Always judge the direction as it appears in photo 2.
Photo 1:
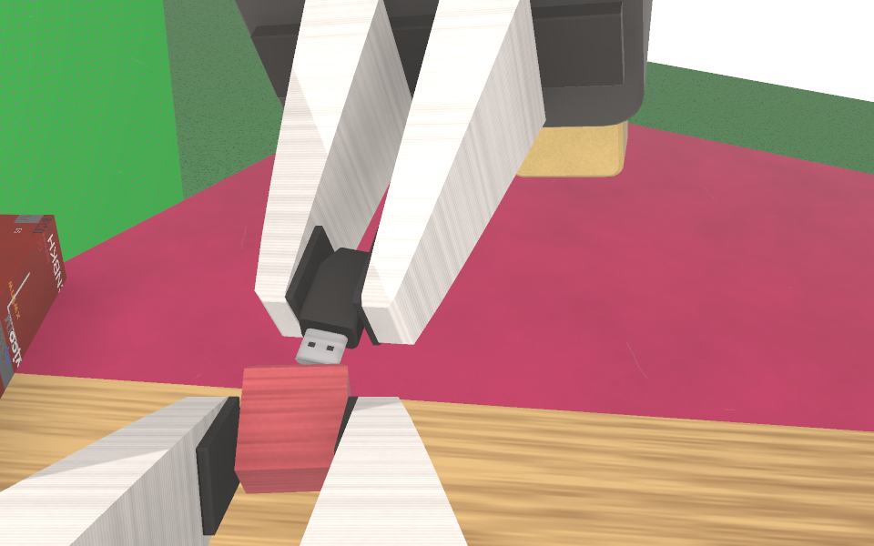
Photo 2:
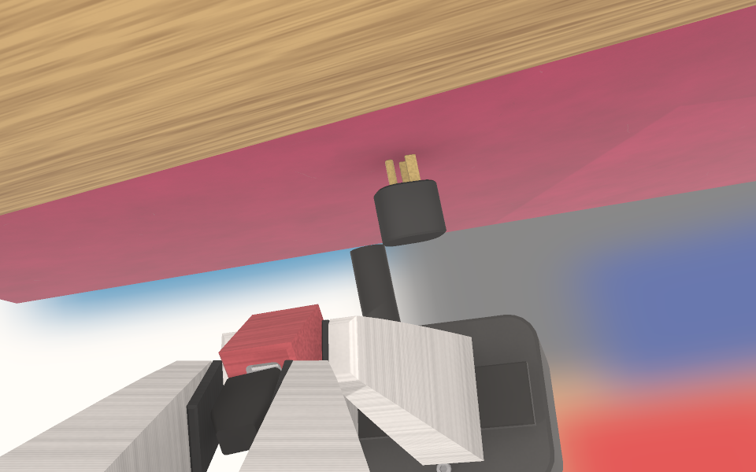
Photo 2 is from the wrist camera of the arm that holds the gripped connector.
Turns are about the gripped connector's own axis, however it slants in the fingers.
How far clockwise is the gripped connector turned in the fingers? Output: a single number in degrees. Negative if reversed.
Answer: -14
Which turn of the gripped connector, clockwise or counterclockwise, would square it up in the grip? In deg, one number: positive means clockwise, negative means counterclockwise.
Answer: 14
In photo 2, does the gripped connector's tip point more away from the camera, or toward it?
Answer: Away
